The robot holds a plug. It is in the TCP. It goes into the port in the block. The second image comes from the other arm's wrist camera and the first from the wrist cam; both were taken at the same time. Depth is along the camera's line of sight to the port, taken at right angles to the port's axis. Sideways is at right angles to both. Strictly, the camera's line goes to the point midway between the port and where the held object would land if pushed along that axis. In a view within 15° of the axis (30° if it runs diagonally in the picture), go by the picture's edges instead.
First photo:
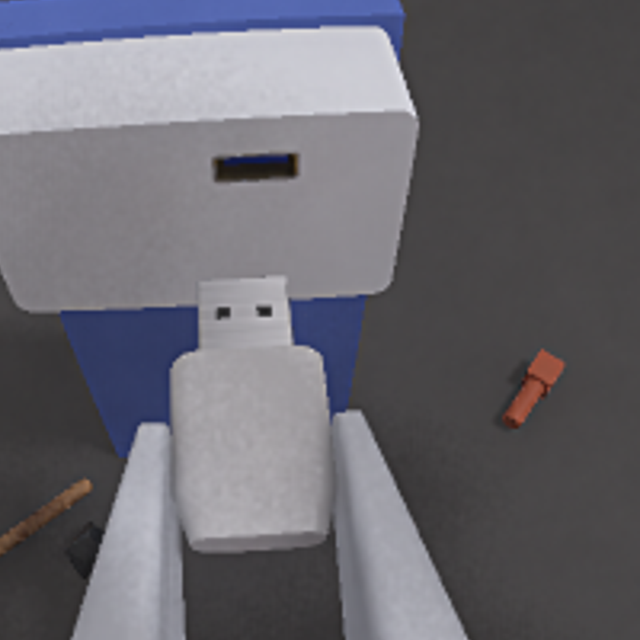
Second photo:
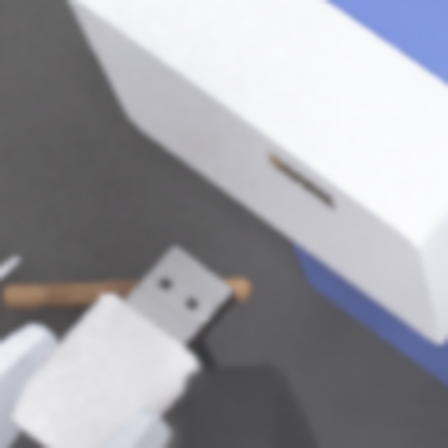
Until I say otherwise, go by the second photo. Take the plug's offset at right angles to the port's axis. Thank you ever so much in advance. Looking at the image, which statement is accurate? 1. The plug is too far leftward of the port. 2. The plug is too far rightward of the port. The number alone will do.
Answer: 1

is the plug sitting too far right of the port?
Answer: no

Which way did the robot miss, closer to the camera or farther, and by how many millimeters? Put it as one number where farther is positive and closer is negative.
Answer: +5 mm

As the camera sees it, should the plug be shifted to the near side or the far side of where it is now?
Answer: the near side
